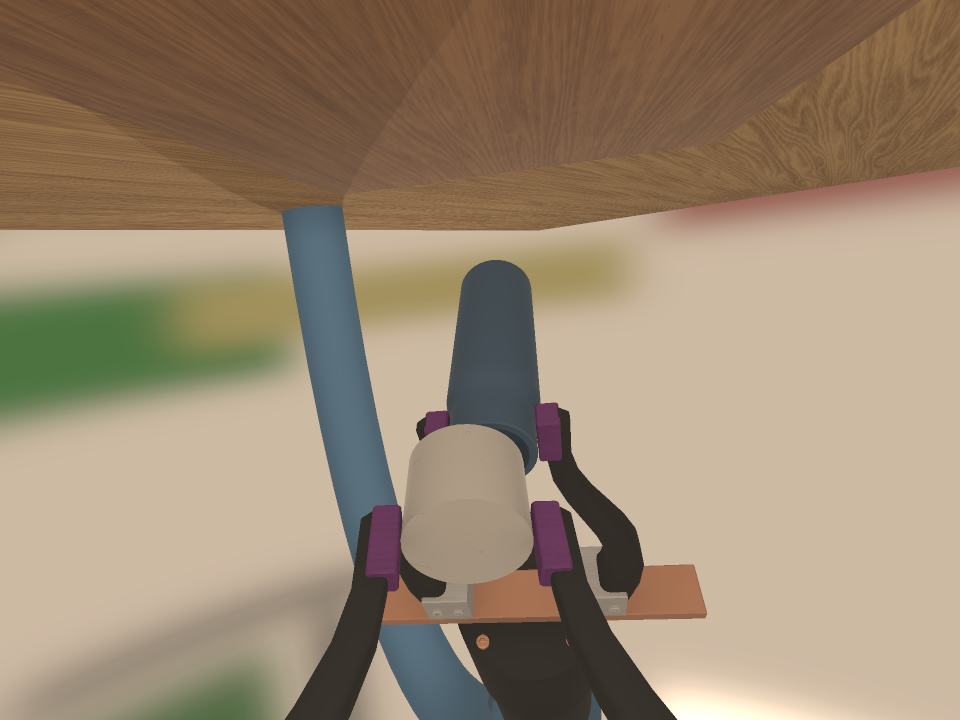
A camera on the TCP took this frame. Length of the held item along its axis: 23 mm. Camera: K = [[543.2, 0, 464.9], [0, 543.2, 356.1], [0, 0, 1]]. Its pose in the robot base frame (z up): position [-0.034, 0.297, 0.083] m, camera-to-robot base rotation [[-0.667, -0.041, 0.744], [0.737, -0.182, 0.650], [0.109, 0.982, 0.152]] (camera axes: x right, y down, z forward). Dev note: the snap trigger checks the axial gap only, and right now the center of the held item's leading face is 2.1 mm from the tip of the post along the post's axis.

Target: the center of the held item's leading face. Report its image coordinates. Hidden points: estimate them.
(466, 466)
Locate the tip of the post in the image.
(492, 455)
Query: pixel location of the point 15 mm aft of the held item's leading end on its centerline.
(466, 515)
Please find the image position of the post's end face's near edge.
(494, 423)
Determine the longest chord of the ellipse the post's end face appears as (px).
88
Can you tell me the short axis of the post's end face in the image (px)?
61
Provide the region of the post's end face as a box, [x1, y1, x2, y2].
[448, 423, 536, 485]
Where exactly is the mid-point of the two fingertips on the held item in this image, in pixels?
(466, 512)
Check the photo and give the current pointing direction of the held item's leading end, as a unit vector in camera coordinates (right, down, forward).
[-0.01, -0.56, 0.83]
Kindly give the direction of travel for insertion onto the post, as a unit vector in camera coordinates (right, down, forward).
[0.06, -0.59, 0.80]
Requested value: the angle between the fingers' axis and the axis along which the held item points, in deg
3
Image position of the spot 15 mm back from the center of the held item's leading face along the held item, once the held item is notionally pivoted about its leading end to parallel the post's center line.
(462, 517)
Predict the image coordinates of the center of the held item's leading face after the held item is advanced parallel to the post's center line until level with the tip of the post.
(466, 460)
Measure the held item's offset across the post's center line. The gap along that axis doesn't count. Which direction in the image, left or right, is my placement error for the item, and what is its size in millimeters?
Left, 6 mm
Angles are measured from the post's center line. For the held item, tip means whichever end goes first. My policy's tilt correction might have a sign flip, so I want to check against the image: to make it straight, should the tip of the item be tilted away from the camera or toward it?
The tip should be tilted toward the camera.
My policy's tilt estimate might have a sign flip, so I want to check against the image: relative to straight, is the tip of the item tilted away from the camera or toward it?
The tip is tilted away from the camera.
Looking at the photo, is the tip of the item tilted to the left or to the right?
To the left.
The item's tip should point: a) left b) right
b
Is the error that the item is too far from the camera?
Yes
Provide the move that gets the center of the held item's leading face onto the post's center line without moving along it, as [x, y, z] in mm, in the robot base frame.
[-5.2, 3.9, -1.0]
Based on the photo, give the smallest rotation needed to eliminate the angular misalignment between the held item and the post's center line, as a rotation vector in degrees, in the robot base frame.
[0, 3, 4]
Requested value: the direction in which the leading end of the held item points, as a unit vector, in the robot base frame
[0.65, 0.64, -0.42]
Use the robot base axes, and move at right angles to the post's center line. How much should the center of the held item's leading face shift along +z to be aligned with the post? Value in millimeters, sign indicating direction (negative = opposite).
-1
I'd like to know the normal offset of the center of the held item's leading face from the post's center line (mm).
7
